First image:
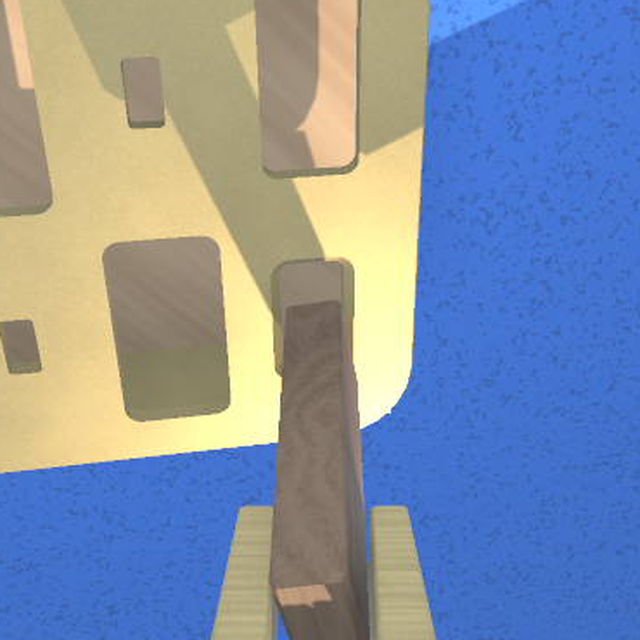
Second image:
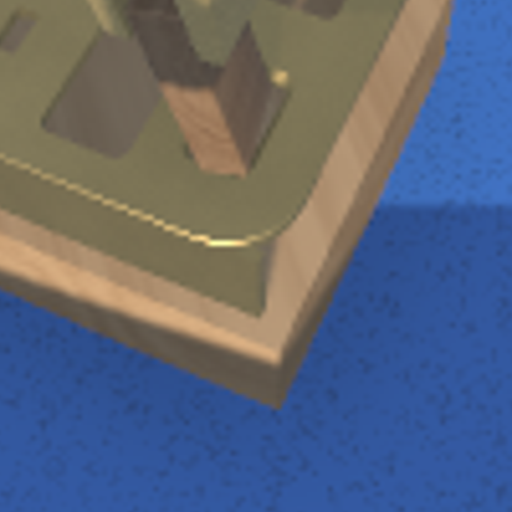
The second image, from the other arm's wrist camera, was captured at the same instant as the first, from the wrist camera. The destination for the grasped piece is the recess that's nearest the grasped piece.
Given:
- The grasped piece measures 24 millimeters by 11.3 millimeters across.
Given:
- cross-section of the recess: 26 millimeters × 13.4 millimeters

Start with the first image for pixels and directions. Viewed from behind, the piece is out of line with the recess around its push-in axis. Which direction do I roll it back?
Clockwise
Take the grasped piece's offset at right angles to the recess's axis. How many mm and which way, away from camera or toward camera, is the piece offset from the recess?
4.9 mm away from the camera.
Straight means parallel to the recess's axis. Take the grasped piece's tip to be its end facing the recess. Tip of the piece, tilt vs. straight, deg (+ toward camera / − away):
5°
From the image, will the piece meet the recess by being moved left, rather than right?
Yes
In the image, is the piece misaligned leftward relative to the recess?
No
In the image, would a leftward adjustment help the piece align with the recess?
Yes
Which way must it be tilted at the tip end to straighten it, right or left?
left
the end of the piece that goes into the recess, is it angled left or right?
right
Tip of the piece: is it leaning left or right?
Right.
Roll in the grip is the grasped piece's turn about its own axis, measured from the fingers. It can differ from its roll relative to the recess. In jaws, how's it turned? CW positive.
-10°
